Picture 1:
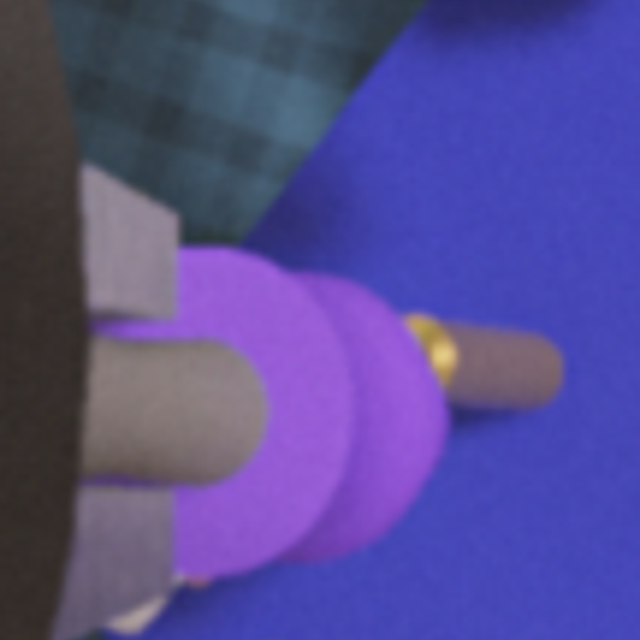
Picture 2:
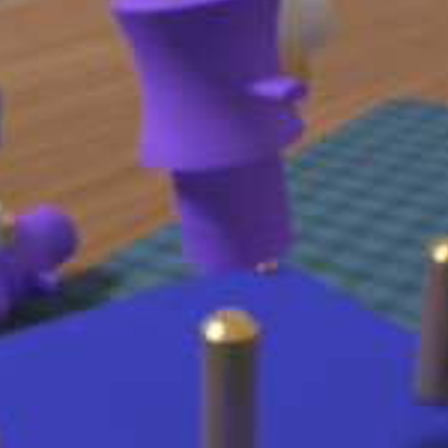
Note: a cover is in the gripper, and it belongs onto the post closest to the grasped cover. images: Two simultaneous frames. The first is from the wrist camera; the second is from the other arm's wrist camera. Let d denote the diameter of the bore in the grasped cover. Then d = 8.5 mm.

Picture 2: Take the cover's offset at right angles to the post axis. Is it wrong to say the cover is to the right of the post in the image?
No
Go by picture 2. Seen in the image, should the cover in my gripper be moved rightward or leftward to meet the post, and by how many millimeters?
Leftward, 1.3 mm
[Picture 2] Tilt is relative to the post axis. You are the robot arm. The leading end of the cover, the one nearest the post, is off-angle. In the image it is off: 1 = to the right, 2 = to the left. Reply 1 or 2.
1
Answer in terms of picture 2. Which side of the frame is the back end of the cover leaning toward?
Left
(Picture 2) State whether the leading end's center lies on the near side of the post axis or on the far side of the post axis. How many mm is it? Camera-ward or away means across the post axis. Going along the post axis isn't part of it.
5.7 mm to the far side
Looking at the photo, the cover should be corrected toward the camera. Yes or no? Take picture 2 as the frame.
Yes
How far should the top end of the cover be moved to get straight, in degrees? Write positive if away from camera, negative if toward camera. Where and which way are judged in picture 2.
-2°
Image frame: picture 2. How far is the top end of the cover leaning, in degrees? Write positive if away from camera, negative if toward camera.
+2°
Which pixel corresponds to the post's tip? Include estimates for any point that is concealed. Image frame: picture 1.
x=406, y=359
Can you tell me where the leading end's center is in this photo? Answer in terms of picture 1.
x=361, y=421
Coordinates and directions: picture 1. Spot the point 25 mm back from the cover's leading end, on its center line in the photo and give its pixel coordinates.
x=259, y=415
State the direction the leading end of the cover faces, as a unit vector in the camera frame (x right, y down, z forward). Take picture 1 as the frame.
[0.23, -0.01, 0.97]
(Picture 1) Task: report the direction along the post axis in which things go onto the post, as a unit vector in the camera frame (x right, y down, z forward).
[0.40, -0.01, 0.92]
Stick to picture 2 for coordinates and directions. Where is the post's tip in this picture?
x=230, y=318
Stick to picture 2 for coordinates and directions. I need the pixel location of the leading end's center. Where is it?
x=240, y=249
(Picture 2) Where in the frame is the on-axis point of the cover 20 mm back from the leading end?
x=218, y=115
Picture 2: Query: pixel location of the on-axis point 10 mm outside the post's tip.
x=231, y=254
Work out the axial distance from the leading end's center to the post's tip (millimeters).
8.2
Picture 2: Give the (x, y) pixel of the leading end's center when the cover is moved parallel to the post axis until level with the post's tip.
x=239, y=300
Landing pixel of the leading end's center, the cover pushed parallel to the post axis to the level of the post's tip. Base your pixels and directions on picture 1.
x=403, y=423
